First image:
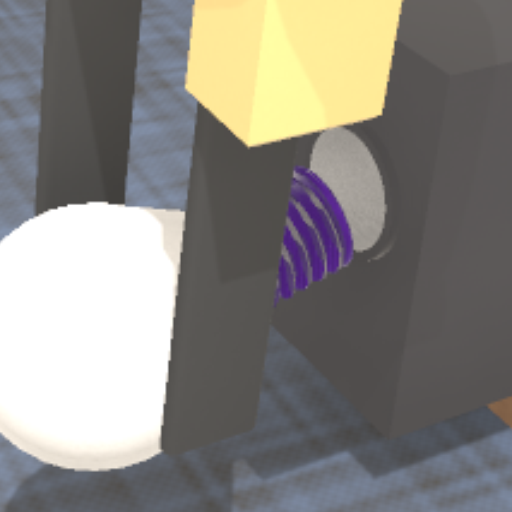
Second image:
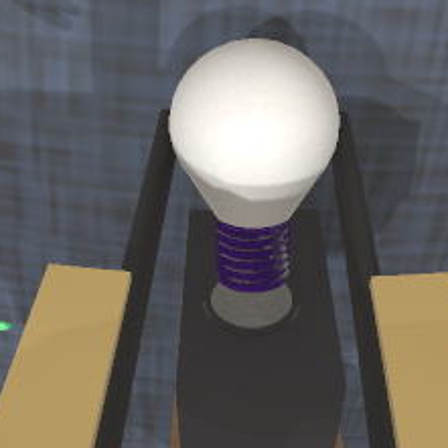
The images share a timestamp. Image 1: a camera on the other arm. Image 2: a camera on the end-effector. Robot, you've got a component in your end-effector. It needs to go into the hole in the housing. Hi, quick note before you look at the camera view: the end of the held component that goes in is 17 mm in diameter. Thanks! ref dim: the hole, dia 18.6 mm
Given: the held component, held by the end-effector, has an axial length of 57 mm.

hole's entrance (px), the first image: (346, 189)
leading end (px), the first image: (322, 214)
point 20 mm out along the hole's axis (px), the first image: (231, 219)
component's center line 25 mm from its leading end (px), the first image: (177, 291)
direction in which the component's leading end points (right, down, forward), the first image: [0.85, -0.41, 0.34]
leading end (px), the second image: (252, 277)
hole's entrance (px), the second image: (251, 298)
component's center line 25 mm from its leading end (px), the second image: (253, 179)
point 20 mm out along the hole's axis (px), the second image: (253, 235)
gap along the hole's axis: 4 mm
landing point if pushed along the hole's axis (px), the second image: (251, 288)
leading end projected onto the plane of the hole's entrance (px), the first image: (343, 209)

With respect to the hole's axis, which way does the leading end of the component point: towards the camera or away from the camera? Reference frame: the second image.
towards

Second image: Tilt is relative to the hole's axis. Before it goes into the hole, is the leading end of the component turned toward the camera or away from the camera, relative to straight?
toward

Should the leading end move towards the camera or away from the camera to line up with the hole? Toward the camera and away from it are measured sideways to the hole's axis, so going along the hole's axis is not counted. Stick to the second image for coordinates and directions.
towards

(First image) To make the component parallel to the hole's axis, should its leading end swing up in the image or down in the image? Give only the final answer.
down

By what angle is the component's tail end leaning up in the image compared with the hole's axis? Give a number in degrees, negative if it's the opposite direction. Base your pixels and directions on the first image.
-12
